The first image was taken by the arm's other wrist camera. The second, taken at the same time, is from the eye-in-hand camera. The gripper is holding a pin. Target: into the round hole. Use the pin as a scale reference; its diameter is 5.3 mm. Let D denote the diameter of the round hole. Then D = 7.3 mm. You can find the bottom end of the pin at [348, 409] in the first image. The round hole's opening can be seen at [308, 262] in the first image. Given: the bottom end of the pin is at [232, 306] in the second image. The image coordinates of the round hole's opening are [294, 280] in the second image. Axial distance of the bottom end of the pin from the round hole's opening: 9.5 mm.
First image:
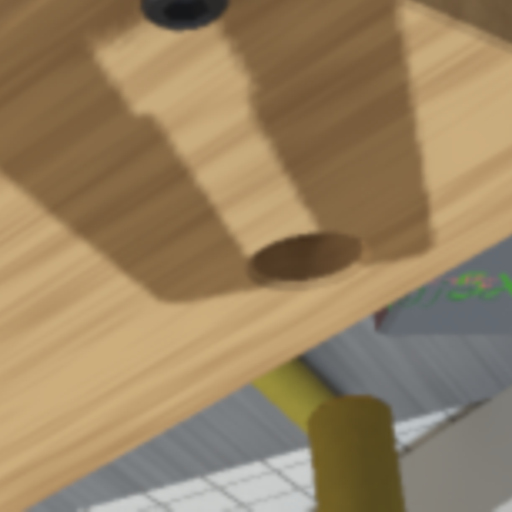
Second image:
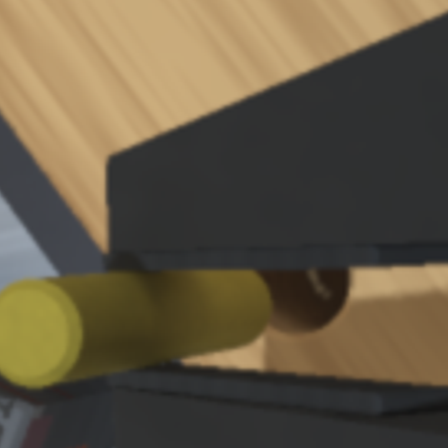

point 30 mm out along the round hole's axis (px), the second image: [120, 299]
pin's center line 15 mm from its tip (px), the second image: [142, 318]
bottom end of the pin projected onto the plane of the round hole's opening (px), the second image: [281, 299]
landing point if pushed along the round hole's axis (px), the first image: [330, 264]
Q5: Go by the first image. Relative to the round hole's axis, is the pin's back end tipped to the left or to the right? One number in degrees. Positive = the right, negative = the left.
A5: 0
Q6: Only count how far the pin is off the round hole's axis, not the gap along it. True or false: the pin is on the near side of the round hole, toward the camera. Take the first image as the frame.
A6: False
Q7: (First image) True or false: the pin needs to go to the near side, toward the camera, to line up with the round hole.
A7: True
